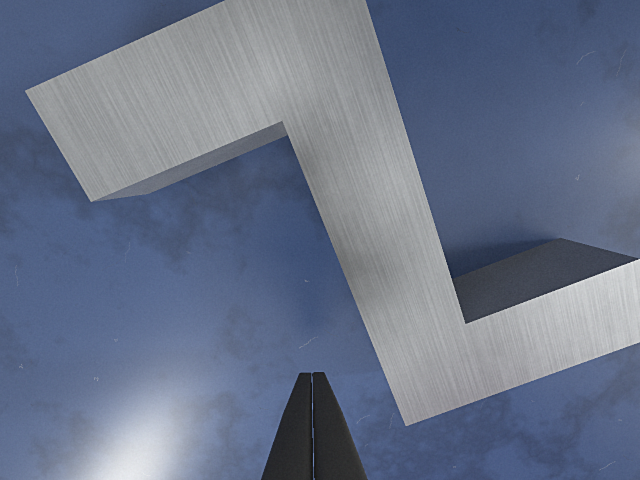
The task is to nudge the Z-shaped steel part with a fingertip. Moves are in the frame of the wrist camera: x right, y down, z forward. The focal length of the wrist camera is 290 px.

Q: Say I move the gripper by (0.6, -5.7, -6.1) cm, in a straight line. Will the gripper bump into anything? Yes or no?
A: No

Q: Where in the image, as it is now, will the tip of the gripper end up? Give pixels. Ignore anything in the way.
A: (352, 161)

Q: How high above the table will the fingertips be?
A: 6.6 cm

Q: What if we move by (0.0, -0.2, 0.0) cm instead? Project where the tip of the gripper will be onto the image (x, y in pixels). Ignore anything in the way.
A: (312, 378)

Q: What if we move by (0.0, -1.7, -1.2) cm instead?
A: (311, 345)
